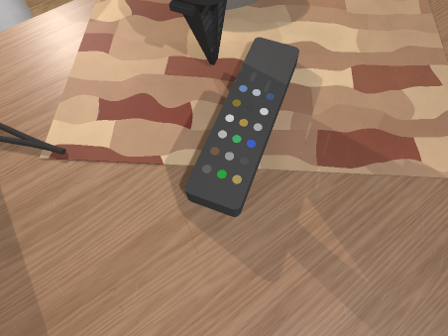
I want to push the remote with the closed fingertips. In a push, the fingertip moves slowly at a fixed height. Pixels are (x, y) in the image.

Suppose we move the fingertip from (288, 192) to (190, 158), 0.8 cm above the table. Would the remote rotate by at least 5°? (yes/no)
yes
